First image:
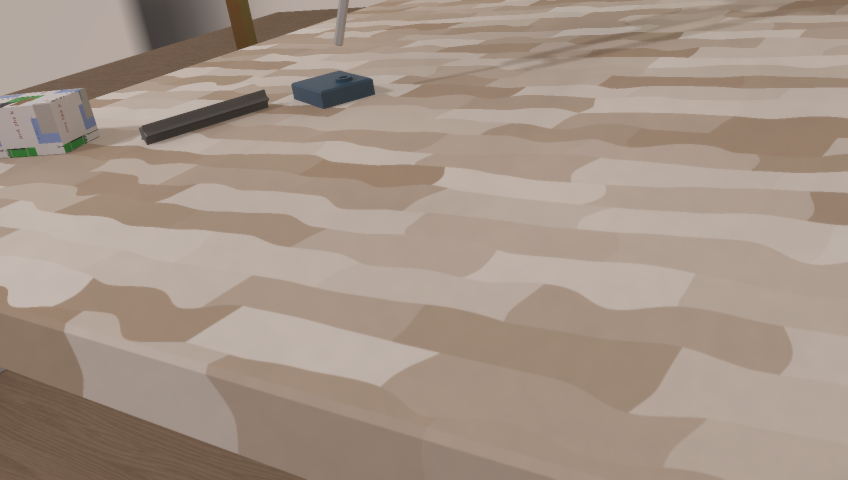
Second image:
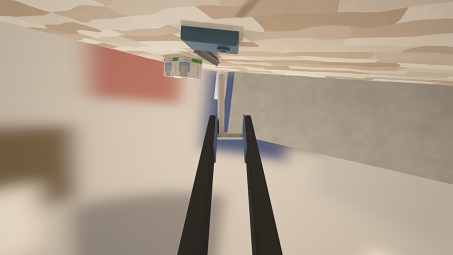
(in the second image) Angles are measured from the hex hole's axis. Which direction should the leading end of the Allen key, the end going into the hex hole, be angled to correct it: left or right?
right
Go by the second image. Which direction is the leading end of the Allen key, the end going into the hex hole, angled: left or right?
left
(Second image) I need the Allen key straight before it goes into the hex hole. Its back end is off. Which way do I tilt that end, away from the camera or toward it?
Away from the camera.
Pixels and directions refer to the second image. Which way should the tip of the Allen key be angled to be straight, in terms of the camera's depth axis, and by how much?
Toward the camera, 17.5°
